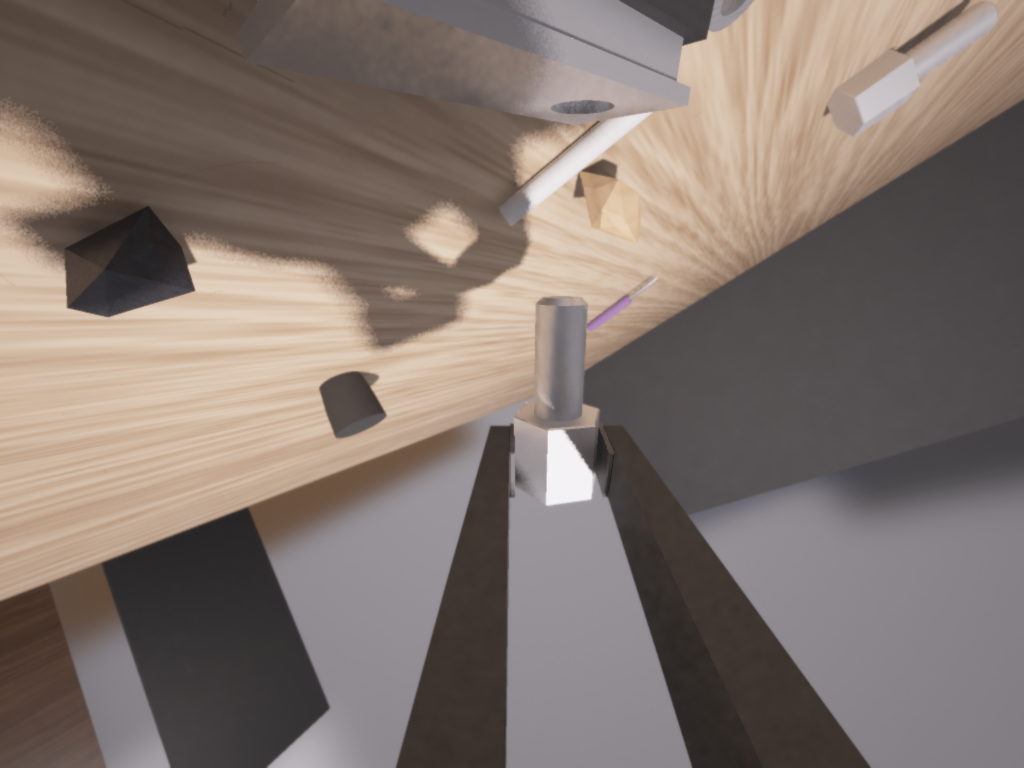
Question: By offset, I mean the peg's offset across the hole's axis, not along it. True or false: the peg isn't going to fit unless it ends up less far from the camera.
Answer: False
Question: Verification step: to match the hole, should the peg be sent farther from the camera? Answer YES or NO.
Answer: YES
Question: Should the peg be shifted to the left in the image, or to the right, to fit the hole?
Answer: It should be shifted to the right.
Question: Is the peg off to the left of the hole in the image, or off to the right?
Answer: It's off to the left.
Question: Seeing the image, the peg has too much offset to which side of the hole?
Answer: The left
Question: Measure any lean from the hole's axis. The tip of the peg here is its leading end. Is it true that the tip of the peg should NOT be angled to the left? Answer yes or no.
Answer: yes
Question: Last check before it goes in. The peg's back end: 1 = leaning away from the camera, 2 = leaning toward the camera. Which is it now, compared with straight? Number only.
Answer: 2
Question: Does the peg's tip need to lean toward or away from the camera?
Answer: It needs to lean toward the camera.
